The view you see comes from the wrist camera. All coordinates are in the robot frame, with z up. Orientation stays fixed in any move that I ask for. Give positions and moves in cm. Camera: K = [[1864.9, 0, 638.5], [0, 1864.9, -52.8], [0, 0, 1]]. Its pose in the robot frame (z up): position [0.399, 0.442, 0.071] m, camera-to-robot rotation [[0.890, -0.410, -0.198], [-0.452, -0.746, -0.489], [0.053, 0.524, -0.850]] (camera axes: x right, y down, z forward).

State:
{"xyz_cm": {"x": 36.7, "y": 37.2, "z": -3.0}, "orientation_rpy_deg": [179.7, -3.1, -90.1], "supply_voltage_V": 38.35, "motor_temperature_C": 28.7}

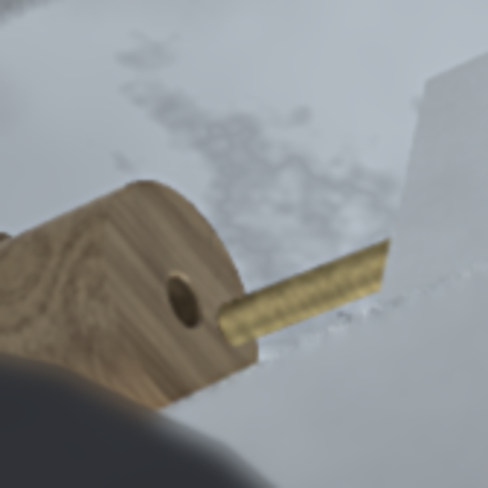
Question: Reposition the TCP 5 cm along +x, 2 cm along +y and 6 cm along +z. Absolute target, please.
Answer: {"x": 41.7, "y": 39.2, "z": 3.0}
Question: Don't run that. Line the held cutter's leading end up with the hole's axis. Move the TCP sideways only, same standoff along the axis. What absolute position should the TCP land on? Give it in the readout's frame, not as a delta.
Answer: {"x": 36.7, "y": 37.3, "z": -3.4}
